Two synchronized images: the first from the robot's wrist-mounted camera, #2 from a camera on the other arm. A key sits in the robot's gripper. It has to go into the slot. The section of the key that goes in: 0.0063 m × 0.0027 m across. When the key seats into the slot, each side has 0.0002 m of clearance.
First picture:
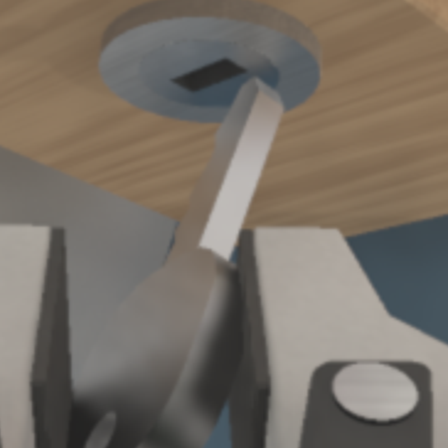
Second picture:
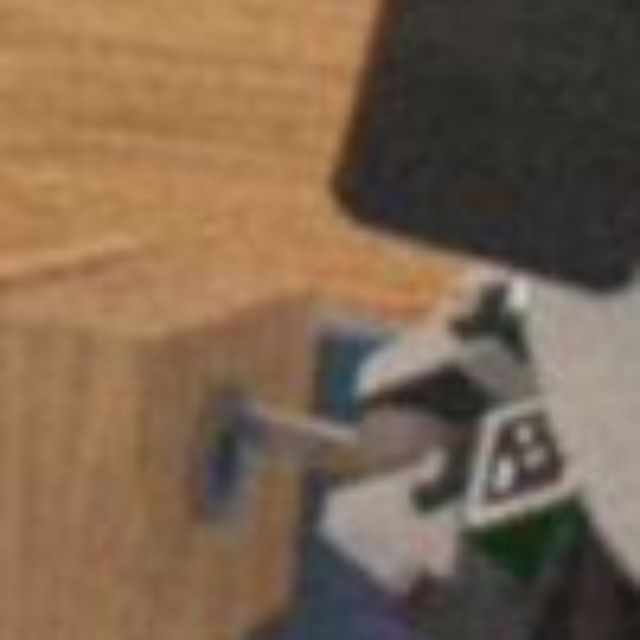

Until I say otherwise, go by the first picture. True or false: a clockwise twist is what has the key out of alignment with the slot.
False

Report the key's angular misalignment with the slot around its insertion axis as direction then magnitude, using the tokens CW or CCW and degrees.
CCW 16

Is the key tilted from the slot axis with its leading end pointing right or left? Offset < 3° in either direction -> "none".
right

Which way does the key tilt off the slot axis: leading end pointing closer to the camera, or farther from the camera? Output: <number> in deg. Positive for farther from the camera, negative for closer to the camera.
14

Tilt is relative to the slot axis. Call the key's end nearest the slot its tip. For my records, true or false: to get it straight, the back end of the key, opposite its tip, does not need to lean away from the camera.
False

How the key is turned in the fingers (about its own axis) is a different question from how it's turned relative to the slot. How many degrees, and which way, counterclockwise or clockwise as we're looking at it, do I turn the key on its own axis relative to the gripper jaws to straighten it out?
31 degrees counterclockwise

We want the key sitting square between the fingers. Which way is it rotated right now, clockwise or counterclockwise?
Right now it's rotated clockwise, by 31°.
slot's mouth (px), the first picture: (208, 75)
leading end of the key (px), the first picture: (260, 89)
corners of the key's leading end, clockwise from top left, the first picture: (241, 85), (254, 76), (278, 93), (265, 102)
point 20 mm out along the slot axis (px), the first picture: (194, 293)
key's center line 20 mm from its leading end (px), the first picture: (188, 275)
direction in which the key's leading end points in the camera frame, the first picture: [0.34, -0.79, 0.51]
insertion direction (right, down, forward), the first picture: [0.08, -0.94, 0.33]
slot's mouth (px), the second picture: (225, 454)
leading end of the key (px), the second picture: (243, 427)
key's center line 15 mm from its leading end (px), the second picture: (333, 451)
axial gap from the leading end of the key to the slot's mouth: 1.1 mm
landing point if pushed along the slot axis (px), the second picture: (235, 426)
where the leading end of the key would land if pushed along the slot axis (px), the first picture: (260, 77)

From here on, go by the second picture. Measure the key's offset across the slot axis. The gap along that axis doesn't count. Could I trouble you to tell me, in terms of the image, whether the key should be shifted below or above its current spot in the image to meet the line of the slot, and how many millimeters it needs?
Below, 3.9 mm
